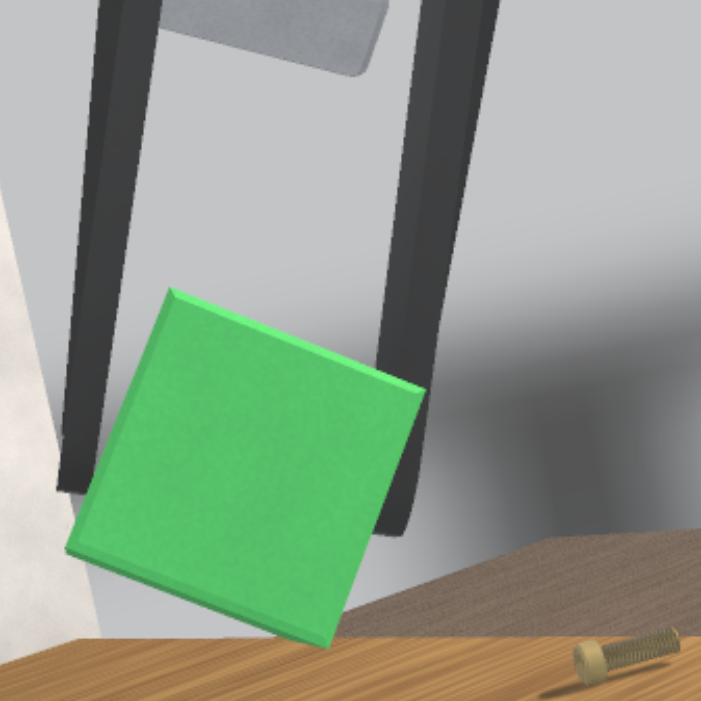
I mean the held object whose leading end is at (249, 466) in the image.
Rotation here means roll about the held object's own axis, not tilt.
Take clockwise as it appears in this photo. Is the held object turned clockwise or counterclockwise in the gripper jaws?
clockwise
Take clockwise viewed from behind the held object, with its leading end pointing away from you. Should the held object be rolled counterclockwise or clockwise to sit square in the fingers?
clockwise
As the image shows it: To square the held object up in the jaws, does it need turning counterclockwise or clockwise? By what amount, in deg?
14° counterclockwise
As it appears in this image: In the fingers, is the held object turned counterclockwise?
no
